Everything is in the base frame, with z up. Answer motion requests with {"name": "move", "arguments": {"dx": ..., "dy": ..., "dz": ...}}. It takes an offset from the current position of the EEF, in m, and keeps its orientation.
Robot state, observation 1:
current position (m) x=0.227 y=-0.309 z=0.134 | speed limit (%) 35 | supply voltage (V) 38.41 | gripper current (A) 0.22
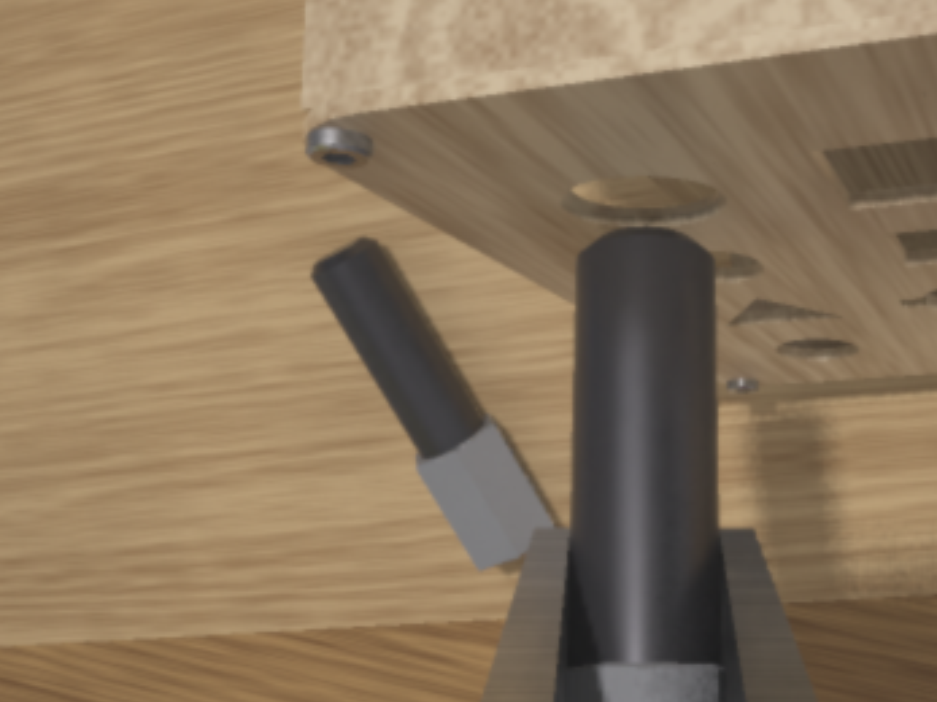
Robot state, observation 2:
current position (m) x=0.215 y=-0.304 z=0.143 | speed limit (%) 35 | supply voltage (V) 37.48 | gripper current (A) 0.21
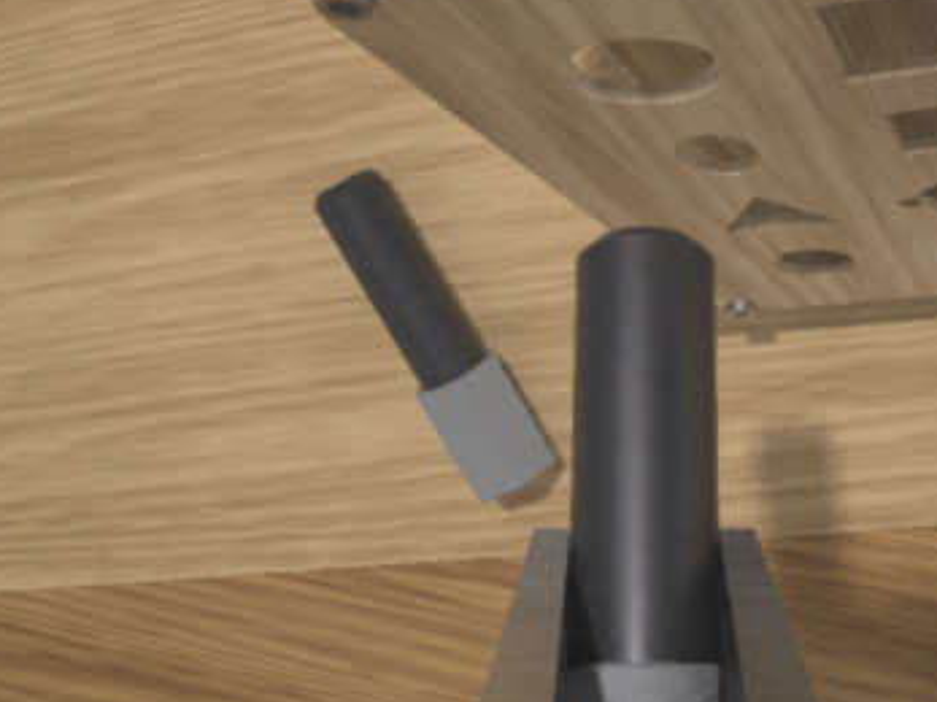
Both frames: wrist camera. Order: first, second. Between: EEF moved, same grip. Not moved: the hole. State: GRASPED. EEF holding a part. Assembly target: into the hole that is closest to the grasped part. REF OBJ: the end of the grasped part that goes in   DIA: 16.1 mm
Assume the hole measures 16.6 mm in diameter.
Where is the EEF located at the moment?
x=0.215 y=-0.304 z=0.143
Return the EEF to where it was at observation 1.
{"name": "move", "arguments": {"dx": 0.012, "dy": -0.005, "dz": -0.009}}
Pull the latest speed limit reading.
35%
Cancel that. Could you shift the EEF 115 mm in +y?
{"name": "move", "arguments": {"dx": 0.000, "dy": 0.115, "dz": 0.000}}
